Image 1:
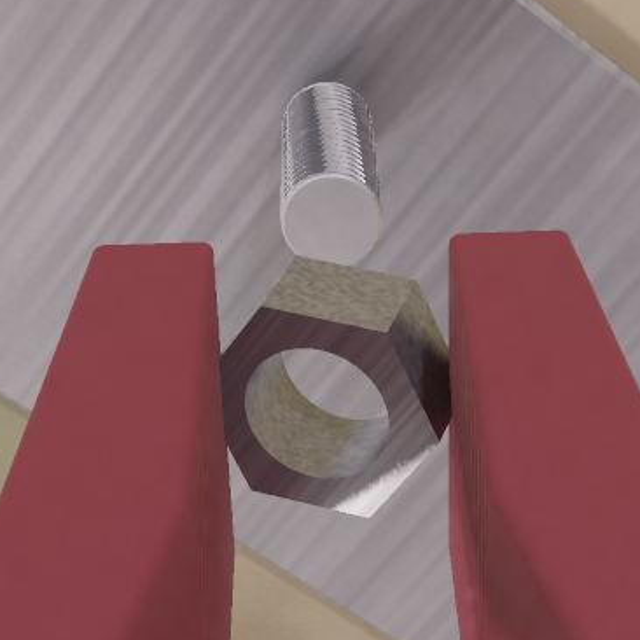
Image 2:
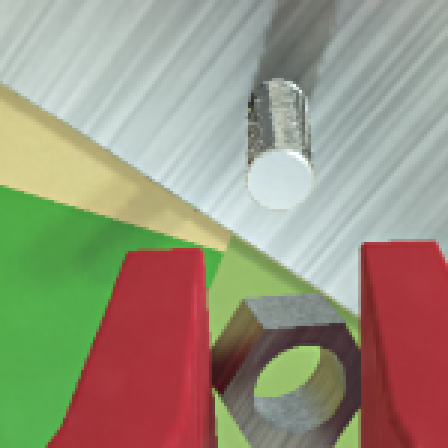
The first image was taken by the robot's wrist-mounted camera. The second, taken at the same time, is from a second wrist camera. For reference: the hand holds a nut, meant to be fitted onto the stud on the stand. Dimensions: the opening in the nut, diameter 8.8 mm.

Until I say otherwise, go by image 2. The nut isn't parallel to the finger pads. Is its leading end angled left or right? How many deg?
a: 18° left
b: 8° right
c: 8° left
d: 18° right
a

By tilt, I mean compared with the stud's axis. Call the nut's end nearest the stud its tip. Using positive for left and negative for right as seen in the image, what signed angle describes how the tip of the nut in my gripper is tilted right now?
18°

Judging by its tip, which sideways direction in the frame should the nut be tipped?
Right

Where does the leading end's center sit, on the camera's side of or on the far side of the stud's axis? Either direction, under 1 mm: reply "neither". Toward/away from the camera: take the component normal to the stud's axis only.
far side

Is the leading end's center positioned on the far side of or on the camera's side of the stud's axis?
far side

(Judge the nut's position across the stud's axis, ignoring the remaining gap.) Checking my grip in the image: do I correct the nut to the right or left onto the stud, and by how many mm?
Right, 0.7 mm

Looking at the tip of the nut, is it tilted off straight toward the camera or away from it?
Away
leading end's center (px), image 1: (349, 358)
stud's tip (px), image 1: (331, 222)
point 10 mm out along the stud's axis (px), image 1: (333, 273)
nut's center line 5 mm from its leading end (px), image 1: (325, 399)
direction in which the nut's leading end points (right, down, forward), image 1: [0.28, -0.53, 0.80]
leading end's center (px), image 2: (276, 356)
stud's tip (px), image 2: (279, 181)
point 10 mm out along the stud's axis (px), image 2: (280, 220)
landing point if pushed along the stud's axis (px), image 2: (273, 208)
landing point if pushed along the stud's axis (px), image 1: (339, 179)
